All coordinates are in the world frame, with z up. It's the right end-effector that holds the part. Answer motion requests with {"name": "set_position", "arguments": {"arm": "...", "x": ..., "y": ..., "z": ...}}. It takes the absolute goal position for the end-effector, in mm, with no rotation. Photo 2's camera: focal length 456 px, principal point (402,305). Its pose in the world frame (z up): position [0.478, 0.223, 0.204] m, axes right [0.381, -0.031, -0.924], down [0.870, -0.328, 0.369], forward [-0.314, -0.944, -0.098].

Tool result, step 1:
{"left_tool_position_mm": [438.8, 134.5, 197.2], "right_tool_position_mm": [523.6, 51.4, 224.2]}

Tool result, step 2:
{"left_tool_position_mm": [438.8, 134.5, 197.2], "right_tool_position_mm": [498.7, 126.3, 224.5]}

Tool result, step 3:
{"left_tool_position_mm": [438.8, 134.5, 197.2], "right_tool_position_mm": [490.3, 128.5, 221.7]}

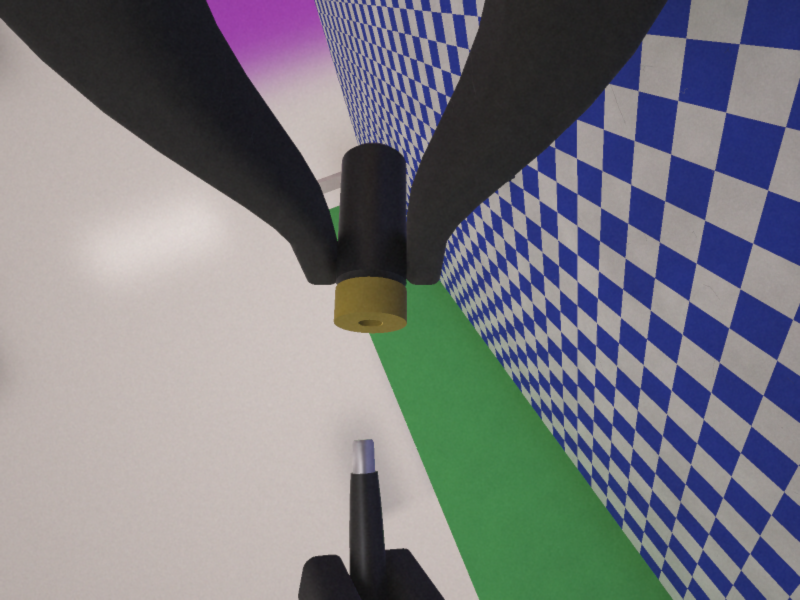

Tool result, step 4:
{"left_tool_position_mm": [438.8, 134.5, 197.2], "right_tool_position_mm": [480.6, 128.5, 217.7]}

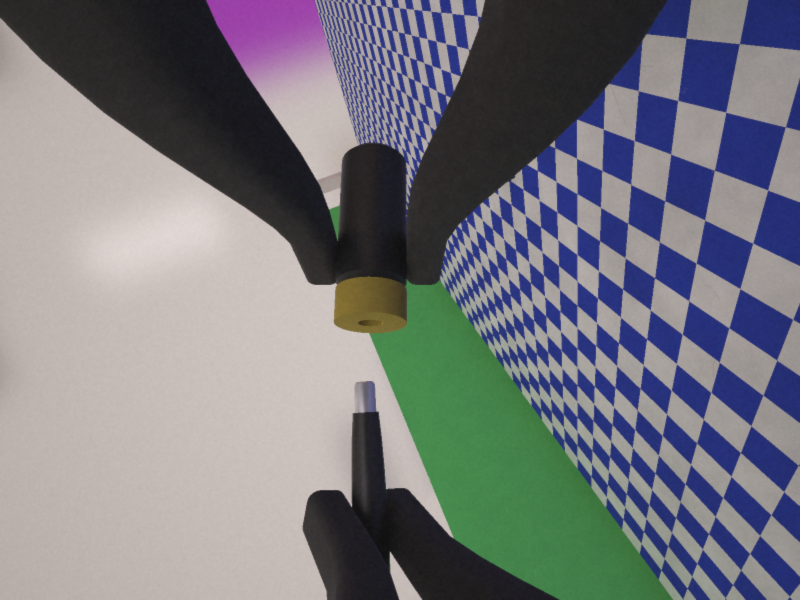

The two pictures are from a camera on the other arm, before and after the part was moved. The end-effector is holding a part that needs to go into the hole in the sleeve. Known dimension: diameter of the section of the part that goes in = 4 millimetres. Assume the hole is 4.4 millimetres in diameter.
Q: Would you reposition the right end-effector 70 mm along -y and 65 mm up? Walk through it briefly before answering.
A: Now at [480.6, 128.5, 217.7]
Move by [0.0, -70.0, 65.0]
x: 480.6 + 0.0 = 480.6
y: 128.5 - 70.0 = 58.5
z: 217.7 + 65.0 = 282.7
Answer: {"name": "set_position", "arguments": {"arm": "right", "x": 480.6, "y": 58.5, "z": 282.7}}

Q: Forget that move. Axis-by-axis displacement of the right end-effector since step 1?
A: [-43.0, 77.1, -6.5]
